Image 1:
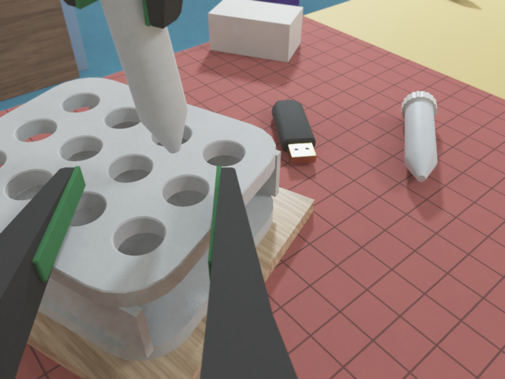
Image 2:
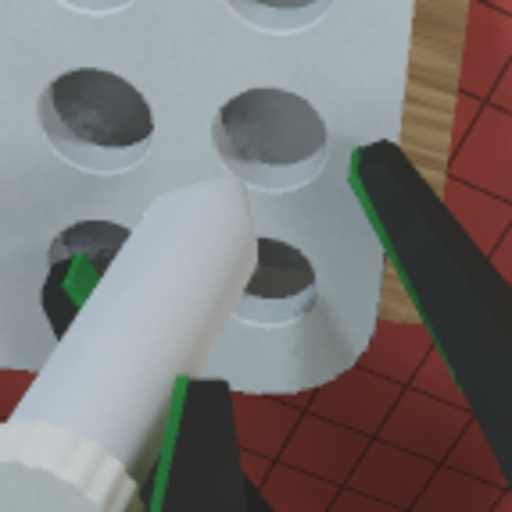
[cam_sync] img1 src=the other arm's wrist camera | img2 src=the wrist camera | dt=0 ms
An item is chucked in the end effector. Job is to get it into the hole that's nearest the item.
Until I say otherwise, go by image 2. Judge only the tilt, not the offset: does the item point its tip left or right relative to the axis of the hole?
right

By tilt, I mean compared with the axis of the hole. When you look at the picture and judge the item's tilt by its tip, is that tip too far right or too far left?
The tip is too far right.

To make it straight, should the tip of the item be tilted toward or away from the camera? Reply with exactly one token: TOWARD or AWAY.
AWAY

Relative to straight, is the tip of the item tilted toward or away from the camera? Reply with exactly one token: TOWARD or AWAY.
TOWARD

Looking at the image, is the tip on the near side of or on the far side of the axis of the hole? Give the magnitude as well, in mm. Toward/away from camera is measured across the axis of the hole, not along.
0 mm

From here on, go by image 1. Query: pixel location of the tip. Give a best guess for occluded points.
[174, 150]

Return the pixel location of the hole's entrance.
[185, 189]

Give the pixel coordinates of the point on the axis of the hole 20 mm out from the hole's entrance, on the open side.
[179, 138]

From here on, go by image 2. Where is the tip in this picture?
[232, 187]

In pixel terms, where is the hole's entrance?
[270, 141]

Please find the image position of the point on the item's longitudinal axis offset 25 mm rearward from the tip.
[165, 300]

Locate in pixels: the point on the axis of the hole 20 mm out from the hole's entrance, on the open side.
[251, 222]

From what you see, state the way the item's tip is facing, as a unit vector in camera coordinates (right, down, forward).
[0.21, -0.64, 0.74]

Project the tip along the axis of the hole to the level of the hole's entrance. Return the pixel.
[246, 132]

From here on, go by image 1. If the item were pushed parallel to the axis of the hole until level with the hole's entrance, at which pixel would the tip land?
[179, 184]

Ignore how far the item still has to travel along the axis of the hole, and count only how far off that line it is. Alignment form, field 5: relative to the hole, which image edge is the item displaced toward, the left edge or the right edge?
Left edge
